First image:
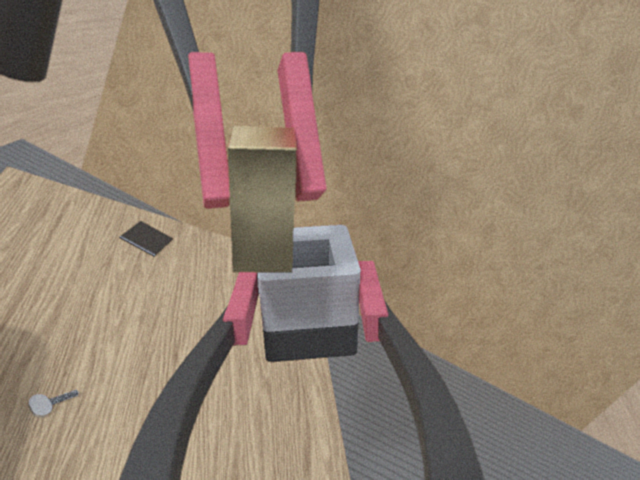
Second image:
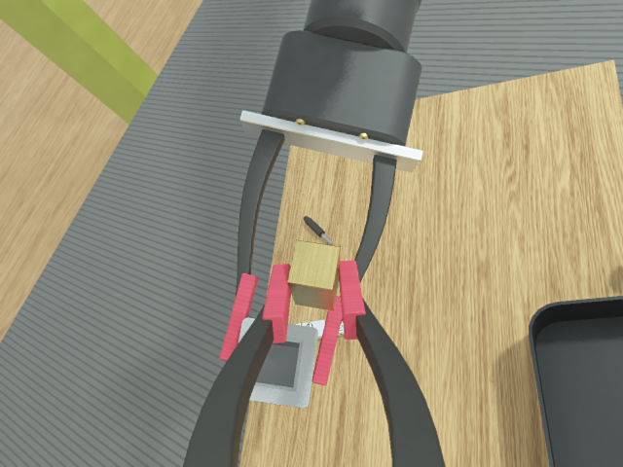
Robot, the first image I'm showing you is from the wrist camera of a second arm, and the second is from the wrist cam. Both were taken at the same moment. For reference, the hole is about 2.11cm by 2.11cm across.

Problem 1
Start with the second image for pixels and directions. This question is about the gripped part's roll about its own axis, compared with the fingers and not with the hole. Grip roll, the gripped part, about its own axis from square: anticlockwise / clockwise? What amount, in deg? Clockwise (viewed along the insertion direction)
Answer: Clockwise, 13 deg

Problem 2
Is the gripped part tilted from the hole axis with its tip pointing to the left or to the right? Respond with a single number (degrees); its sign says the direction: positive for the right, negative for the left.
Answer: 4

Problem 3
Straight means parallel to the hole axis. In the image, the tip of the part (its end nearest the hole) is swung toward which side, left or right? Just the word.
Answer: right

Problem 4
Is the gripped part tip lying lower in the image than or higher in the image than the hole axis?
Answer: Higher

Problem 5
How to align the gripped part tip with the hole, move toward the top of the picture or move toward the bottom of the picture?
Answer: Down

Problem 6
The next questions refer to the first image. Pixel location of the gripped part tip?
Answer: (263, 257)

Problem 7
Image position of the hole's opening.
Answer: (305, 250)

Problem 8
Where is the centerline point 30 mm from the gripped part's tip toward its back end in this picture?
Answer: (263, 168)

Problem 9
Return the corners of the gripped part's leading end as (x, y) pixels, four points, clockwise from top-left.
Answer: (236, 242), (291, 243), (292, 273), (232, 273)

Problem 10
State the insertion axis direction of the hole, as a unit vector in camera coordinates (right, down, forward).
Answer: [0.01, 0.86, 0.51]

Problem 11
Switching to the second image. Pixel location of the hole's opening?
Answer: (274, 361)

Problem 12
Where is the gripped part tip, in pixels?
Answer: (317, 289)

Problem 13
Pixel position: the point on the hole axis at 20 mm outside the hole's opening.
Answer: (272, 357)

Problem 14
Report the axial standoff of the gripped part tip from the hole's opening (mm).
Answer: 19.0 mm

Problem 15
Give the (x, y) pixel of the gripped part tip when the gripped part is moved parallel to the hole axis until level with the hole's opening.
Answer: (316, 297)

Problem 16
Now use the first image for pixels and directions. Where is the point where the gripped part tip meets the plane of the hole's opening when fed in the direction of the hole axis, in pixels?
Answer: (267, 305)
